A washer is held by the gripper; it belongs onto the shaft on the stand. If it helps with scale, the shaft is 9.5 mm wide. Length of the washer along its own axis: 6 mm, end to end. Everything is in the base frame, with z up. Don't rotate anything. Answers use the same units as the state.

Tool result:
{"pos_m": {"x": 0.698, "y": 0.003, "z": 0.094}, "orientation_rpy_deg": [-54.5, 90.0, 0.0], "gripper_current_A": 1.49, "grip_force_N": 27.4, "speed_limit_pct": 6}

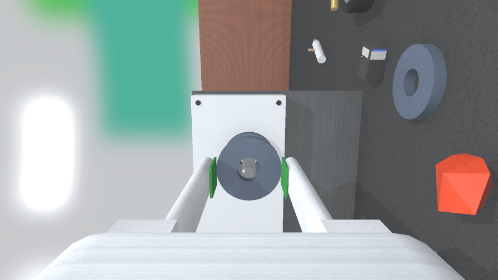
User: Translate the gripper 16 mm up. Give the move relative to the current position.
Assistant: {"x": 0.000, "y": 0.000, "z": 0.016}
